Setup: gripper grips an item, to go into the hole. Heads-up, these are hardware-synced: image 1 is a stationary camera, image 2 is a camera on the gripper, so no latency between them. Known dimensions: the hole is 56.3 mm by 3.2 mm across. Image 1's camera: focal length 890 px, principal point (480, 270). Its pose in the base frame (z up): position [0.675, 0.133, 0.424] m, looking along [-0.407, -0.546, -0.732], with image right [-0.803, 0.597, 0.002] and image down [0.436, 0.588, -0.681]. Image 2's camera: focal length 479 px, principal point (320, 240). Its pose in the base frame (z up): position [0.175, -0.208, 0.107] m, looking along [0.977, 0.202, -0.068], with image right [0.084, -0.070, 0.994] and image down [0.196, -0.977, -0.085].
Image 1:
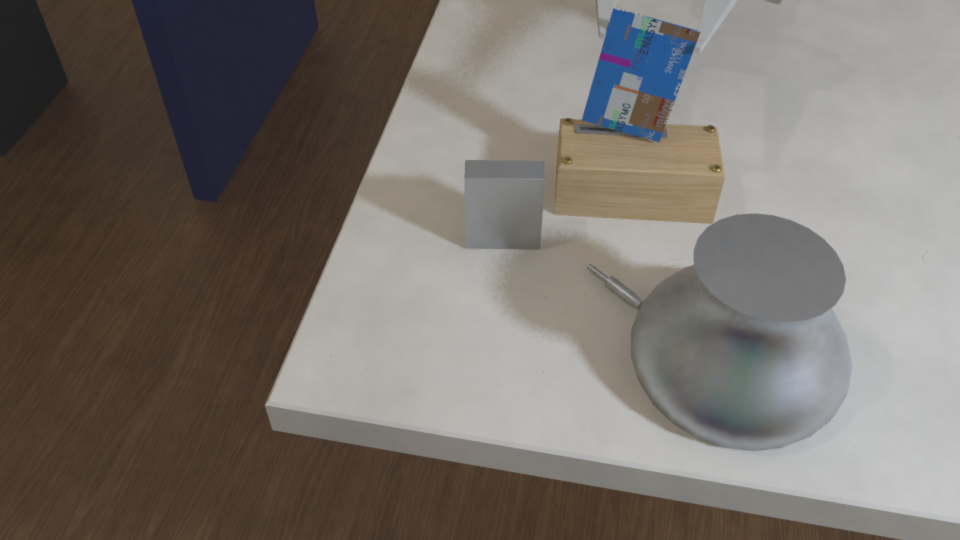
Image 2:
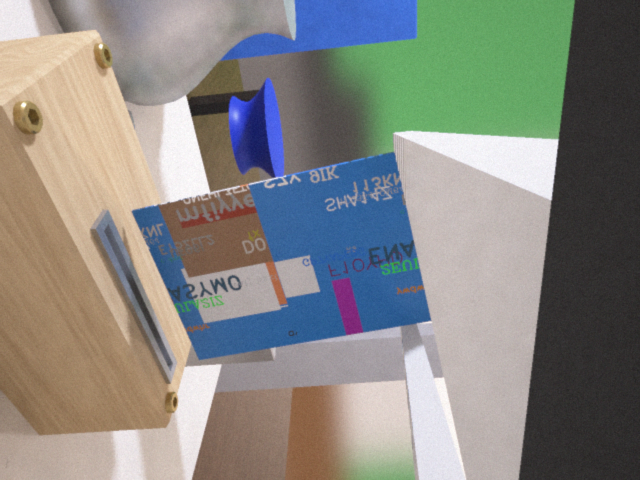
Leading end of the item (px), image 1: (620, 131)
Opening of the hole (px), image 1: (621, 130)
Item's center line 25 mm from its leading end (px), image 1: (630, 101)
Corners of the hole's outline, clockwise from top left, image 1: (579, 126), (662, 131), (663, 134), (579, 129)
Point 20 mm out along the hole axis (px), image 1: (624, 106)
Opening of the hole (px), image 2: (143, 306)
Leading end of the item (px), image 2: (167, 290)
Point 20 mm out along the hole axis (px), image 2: (210, 300)
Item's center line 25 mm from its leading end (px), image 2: (246, 275)
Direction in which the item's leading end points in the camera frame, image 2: [-0.97, 0.19, 0.15]
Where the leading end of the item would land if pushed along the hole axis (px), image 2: (151, 292)
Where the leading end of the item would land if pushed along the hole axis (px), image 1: (619, 137)
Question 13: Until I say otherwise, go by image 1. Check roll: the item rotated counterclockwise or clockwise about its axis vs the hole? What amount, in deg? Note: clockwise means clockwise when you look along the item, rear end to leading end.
Clockwise, 11 deg
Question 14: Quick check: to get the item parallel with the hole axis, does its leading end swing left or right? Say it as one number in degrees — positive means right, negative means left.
+8
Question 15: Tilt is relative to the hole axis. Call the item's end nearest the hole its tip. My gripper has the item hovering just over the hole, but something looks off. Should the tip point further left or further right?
Further right.
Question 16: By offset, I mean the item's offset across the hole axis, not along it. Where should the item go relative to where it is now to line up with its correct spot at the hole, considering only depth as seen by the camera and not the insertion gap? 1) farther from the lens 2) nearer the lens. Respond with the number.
1
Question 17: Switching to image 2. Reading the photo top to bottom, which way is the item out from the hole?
Toward the top
